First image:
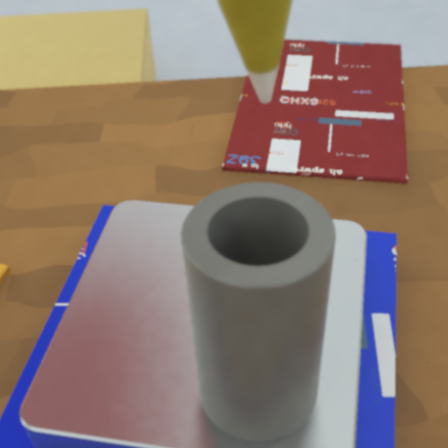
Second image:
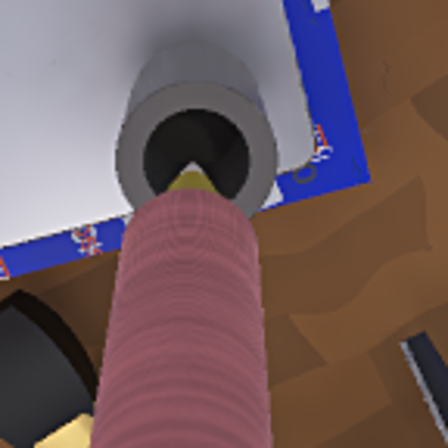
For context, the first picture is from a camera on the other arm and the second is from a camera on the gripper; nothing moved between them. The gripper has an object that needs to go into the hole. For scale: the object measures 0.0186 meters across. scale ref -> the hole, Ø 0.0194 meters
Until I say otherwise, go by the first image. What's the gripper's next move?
Tilt the object's back end 5° right and 8° farther from the camera, pivoting on its leading end. Move the object 1 mm left and 5 mm closer to the camera. Then guide it straight in.
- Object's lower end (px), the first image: (265, 99)
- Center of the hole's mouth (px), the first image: (258, 229)
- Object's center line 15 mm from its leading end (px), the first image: (257, 19)
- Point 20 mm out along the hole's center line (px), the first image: (257, 141)
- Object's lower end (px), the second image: (193, 168)
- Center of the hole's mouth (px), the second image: (196, 161)
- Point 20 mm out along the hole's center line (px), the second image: (197, 189)
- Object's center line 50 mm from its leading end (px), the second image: (186, 328)
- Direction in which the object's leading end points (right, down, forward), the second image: [0.02, -0.43, 0.90]
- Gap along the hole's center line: 25 mm
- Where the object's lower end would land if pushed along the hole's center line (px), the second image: (192, 136)
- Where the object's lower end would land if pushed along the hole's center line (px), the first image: (264, 213)
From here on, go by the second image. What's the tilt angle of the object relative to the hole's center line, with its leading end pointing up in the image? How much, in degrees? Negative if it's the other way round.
9
